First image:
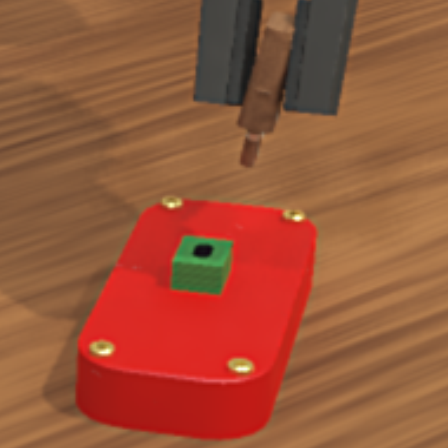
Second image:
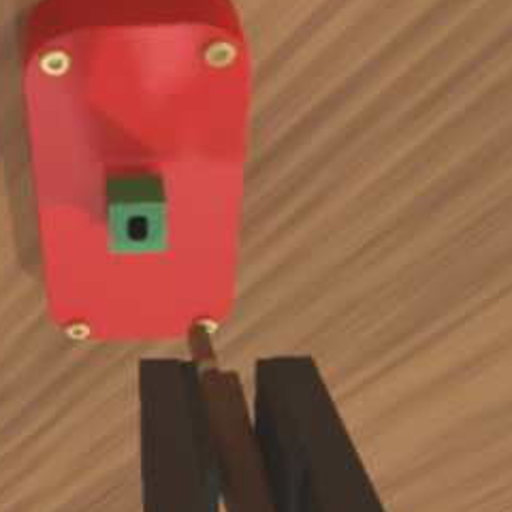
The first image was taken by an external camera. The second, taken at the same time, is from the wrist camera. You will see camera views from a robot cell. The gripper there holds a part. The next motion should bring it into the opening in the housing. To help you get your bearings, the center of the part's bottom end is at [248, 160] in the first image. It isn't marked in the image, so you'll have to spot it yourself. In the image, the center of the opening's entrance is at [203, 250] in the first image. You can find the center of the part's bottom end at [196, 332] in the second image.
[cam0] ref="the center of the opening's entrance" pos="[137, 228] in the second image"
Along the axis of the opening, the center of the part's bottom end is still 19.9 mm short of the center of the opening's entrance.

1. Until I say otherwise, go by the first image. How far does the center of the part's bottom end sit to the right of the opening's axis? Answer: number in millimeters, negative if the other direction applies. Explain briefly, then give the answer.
Tip at [248, 160], opening at [203, 250]
Gap along the axis ≈ 19.9 mm
Pushed straight in, it lands at [240, 256]
Its miss has a component of 37.9 px to the right
Scale that way ≈ 5.23 px/mm
Offset = 37.9 / 5.23 = 7.2 mm
So: 7.2
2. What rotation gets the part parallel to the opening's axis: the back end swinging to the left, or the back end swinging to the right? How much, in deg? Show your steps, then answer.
Tip at [248, 160]
20 mm back along its center line: [271, 66]
If it were straight, that would be at [255, 59]
The difference has a component of 16.0 px to the right
At about 5.51 px/mm, that's 16.0 / 5.51 = 2.9 mm
Its back end leans asin(2.9 / 20) = 8° that way, so its tip points to the left
So: 8° left
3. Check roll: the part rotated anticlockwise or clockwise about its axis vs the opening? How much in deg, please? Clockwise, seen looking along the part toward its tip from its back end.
1° clockwise
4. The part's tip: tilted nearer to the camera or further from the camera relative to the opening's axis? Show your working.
If it were straight, the part would be seen about 68° from end-on
It's seen about 62° from end-on
Its back end leans 68 - 62 = 6° nearer to the camera, so its tip points further from the camera
So: Further
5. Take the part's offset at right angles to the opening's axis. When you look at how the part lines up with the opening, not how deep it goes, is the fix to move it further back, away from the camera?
Yes
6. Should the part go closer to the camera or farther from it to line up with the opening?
Farther
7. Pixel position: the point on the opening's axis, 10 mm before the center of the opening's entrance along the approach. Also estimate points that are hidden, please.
[206, 203]
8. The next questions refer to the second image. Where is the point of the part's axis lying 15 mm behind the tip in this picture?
[226, 432]
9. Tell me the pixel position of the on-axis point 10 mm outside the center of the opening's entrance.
[142, 277]
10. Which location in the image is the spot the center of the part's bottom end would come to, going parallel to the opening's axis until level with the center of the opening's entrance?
[180, 228]
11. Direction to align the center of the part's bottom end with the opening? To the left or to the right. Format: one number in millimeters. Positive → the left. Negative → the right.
7.3
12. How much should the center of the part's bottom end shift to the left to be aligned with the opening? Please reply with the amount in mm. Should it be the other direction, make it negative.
7.3
